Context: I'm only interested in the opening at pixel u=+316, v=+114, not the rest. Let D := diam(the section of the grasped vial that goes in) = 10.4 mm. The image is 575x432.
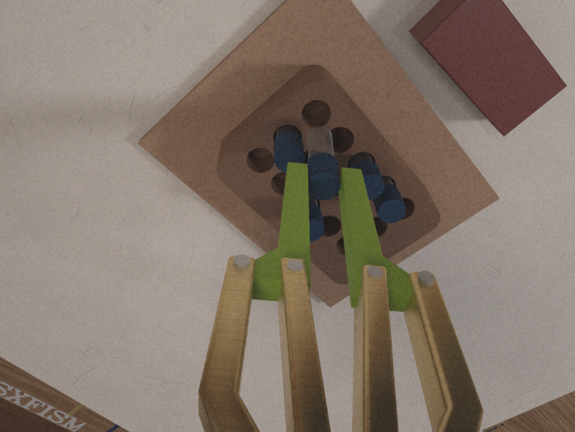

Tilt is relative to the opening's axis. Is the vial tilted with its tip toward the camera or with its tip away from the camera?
It's tilted 5° with its tip toward the camera.
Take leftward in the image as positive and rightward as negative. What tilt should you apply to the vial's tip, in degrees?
4°
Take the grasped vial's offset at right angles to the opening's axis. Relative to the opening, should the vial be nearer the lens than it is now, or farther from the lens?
Nearer
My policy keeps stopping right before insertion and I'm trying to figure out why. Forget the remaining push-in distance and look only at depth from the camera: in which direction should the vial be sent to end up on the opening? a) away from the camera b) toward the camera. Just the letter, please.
b
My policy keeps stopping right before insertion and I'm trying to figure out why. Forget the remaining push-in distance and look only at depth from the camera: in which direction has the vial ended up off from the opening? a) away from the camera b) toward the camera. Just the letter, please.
a
